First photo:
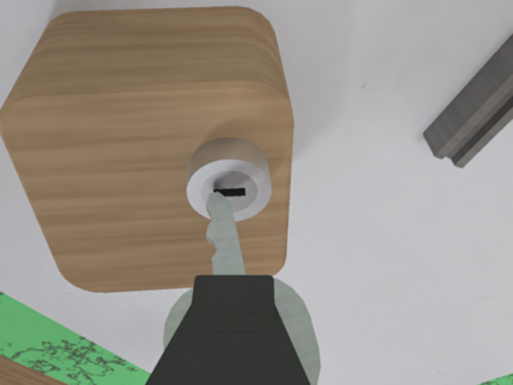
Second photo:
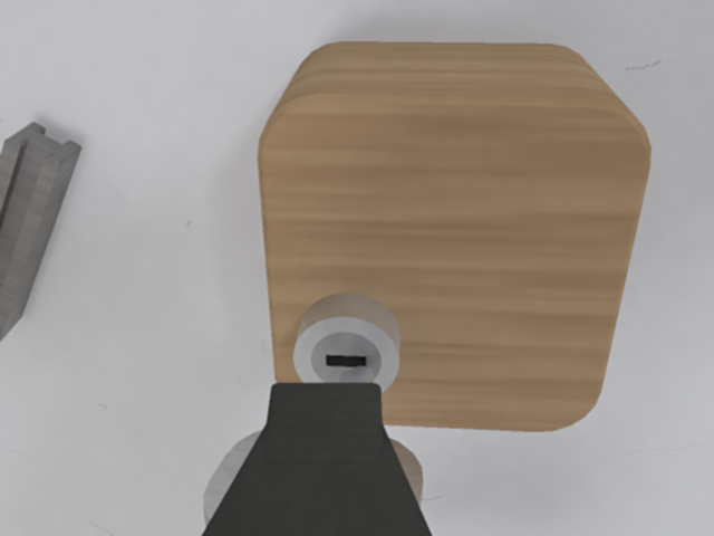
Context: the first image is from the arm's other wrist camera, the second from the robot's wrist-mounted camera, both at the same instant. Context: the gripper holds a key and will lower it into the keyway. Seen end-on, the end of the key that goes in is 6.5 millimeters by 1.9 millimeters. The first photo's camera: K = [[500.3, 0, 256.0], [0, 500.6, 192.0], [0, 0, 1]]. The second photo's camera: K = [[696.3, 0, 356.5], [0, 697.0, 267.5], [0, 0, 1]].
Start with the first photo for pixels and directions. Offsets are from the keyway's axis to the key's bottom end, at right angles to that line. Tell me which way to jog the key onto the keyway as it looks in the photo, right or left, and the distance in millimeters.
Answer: Right, 3.4 millimeters

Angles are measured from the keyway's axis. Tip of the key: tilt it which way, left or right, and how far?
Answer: 7° to the right

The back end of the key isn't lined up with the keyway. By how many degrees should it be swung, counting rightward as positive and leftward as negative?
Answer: -7°

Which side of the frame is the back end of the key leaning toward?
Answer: Right

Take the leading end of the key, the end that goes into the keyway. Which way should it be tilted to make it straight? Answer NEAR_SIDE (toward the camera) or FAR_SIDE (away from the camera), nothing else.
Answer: FAR_SIDE

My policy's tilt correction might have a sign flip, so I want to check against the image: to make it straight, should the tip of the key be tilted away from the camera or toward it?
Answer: The tip should be tilted away from the camera.

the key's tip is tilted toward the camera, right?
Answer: yes

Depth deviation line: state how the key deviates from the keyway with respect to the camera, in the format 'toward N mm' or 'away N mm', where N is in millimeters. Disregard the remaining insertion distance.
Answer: toward 0.8 mm

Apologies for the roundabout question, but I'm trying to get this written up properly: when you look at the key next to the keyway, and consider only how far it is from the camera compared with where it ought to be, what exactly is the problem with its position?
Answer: It's too close to the camera
